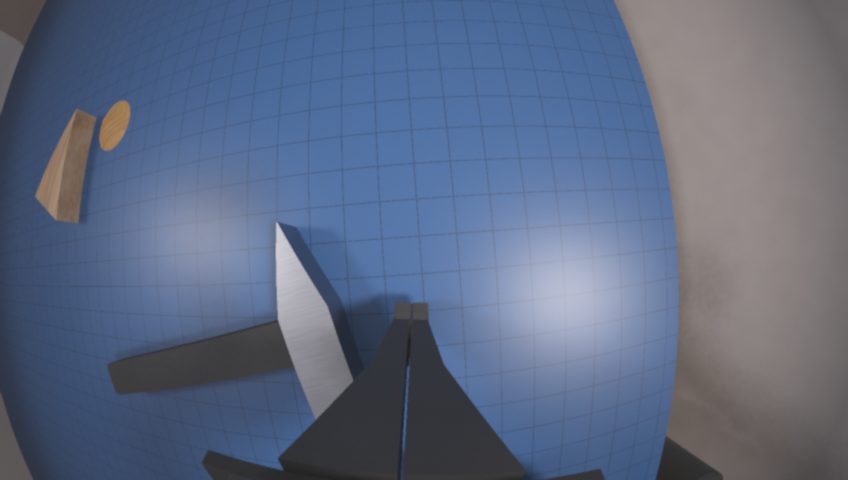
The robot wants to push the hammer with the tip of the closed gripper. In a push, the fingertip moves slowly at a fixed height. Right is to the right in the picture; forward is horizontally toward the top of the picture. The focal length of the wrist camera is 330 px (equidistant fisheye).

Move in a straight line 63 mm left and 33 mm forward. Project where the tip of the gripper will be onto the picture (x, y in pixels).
(292, 249)

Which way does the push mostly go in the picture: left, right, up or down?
left

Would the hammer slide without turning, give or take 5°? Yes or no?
No
